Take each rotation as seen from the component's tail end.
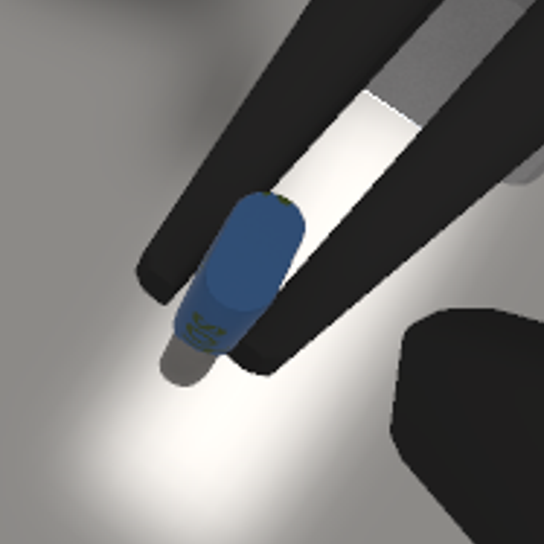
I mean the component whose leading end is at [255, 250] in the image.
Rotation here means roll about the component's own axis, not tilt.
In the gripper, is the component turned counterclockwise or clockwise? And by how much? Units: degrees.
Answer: Clockwise, 14°
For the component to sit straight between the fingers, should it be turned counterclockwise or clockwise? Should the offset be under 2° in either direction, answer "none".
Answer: Counterclockwise
